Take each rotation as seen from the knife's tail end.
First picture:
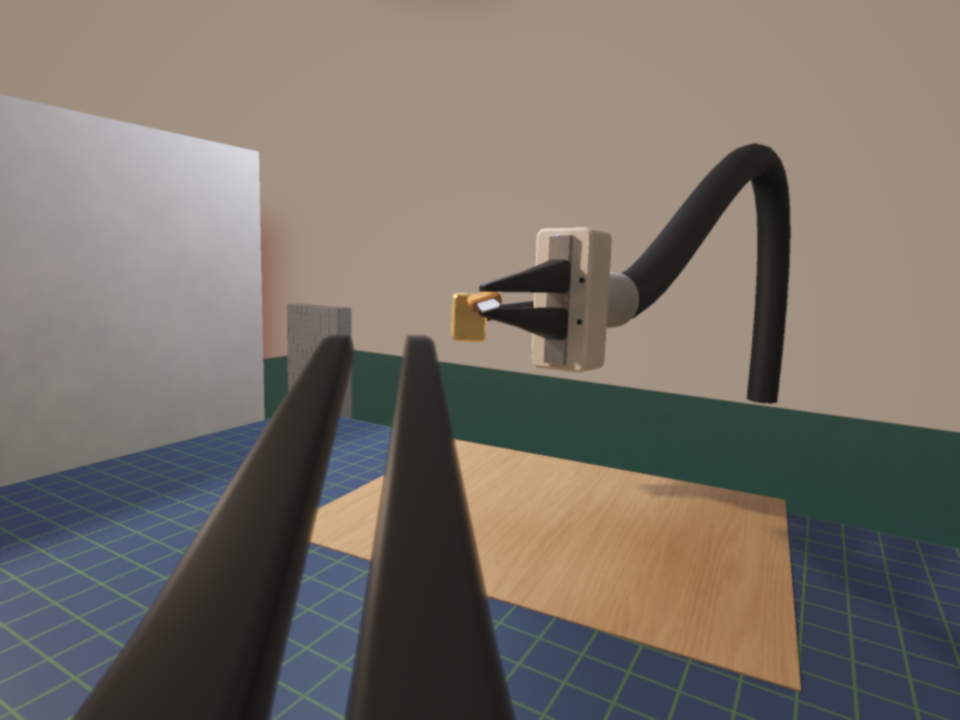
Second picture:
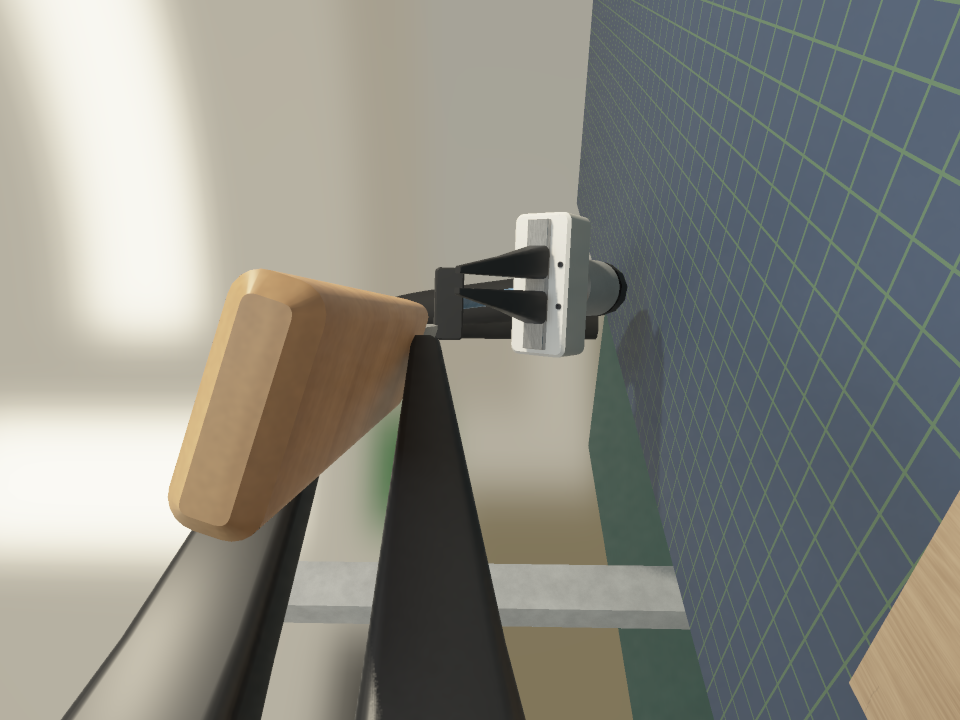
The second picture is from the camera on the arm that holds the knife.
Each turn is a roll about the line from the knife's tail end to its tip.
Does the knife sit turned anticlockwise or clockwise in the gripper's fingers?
clockwise
